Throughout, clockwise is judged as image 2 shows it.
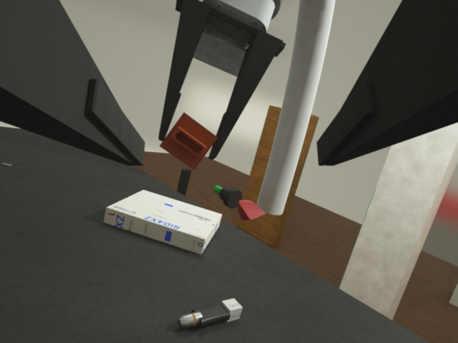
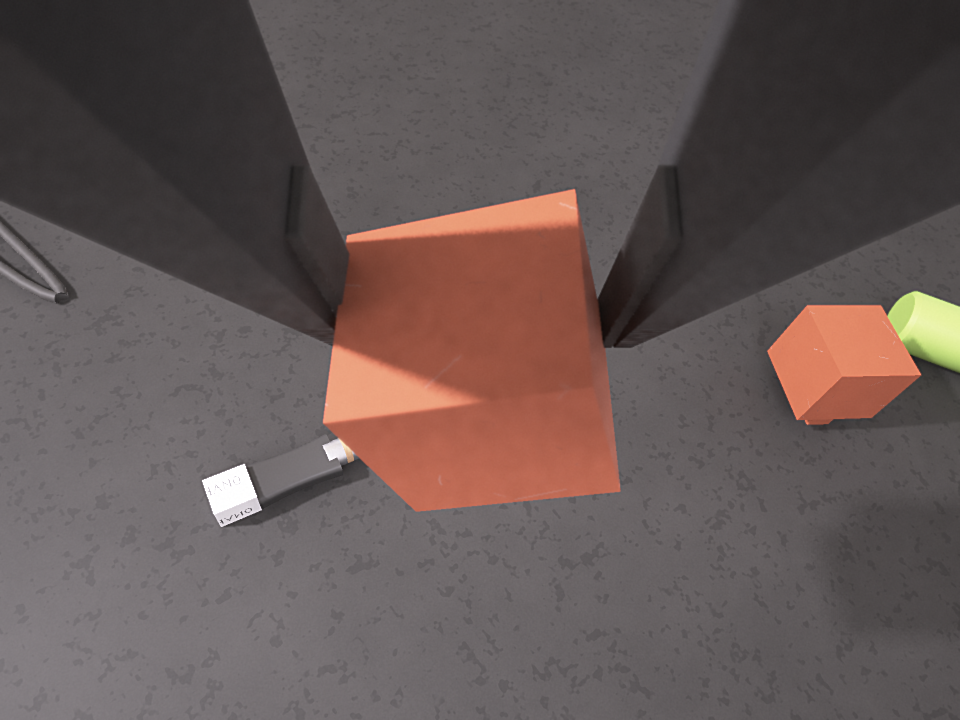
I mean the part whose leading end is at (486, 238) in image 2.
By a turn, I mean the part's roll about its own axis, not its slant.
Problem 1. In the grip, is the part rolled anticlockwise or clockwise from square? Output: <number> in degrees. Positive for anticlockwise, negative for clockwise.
15
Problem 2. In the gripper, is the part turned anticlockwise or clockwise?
anticlockwise
